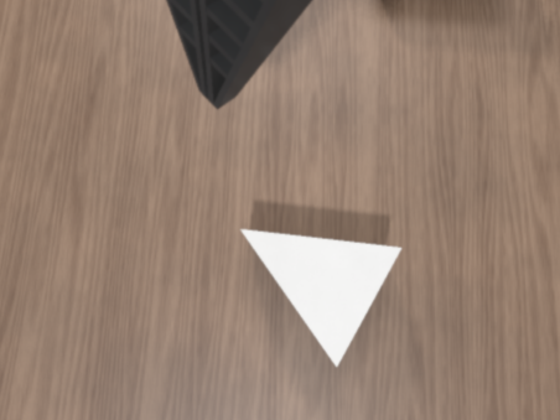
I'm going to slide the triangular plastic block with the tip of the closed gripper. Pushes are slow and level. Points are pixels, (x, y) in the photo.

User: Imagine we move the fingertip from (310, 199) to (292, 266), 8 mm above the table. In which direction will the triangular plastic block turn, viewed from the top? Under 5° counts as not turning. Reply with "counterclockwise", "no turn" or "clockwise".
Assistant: counterclockwise
